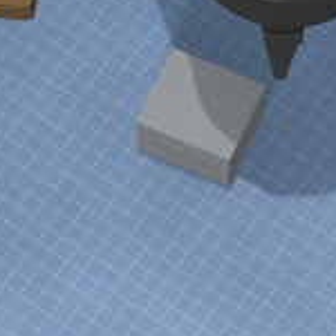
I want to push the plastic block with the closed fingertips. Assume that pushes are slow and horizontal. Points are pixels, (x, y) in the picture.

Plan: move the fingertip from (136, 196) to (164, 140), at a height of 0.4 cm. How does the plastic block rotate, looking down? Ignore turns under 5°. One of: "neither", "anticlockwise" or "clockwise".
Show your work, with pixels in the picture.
In the picture, it goes mostly up.
The center of mass is at (201, 117). Projected to the push's height, it's at (201, 128).
The push's line passes left of the center of mass.
Pushing up, left of the center of mass, turns it clockwise.
Answer: clockwise
